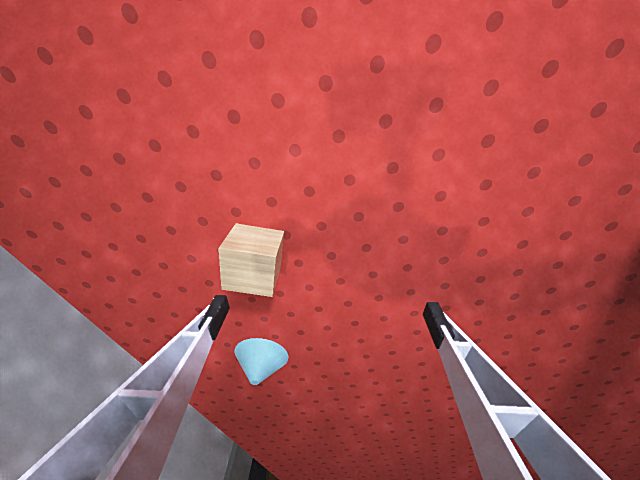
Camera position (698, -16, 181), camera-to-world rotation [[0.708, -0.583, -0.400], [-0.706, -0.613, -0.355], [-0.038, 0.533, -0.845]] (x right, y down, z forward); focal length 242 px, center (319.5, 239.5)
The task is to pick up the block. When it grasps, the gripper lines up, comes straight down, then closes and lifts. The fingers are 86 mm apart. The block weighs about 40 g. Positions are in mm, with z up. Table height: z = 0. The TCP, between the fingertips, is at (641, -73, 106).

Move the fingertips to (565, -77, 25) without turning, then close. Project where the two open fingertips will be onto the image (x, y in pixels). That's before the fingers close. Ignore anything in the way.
(216, 275) and (316, 278)

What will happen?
It's held firmly, and lifts cleanly.

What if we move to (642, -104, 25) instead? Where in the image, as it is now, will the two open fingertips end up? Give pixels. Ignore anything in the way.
(300, 243) and (412, 246)

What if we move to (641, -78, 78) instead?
(254, 268) and (412, 273)

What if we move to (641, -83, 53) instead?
(270, 248) and (405, 251)

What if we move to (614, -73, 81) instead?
(217, 292) and (367, 297)
